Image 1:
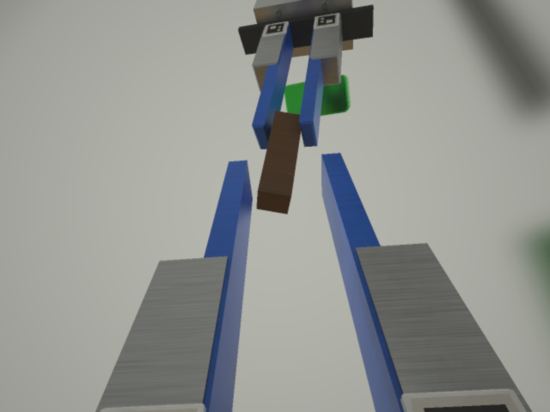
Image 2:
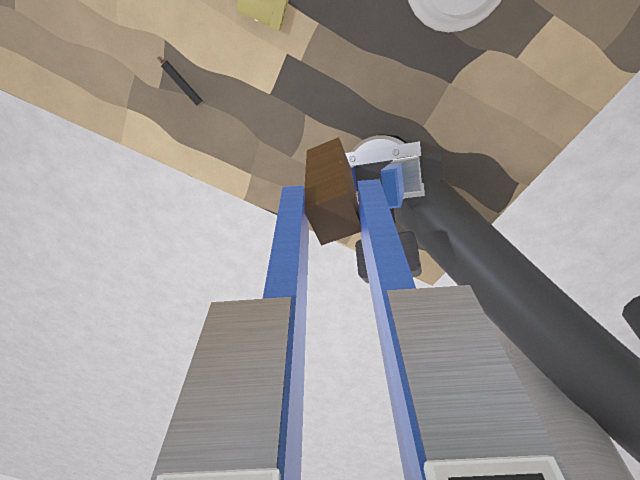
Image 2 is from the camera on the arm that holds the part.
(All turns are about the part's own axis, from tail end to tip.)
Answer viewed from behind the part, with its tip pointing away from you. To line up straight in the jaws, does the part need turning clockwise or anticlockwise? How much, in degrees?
clockwise, 18°
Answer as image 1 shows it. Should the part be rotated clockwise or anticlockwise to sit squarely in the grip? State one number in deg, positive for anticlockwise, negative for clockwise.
18
